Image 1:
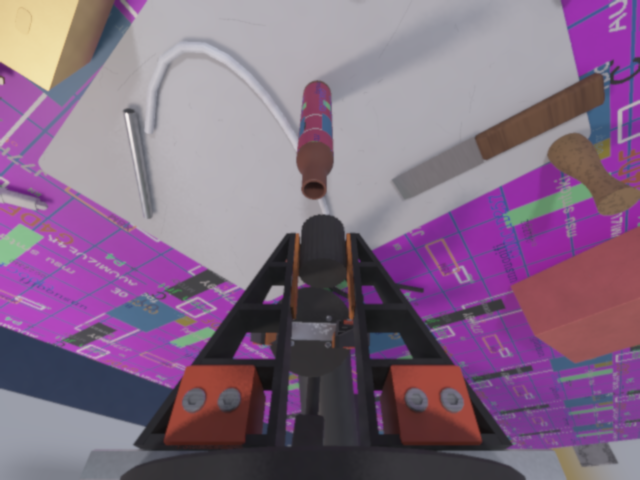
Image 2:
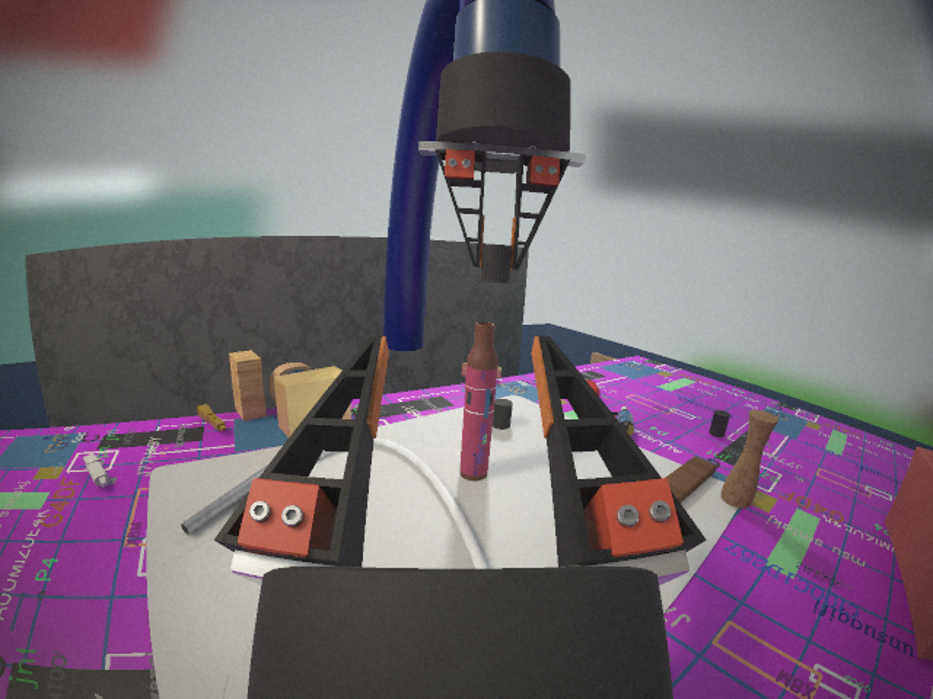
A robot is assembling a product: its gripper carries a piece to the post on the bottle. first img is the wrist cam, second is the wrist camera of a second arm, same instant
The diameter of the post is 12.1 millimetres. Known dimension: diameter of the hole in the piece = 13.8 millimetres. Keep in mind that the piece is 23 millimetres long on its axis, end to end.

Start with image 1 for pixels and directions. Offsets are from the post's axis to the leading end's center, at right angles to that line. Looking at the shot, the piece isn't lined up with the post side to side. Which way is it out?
Right
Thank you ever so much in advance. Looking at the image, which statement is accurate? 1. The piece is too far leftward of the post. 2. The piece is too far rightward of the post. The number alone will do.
2
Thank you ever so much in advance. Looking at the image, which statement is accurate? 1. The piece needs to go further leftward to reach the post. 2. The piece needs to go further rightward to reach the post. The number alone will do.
1
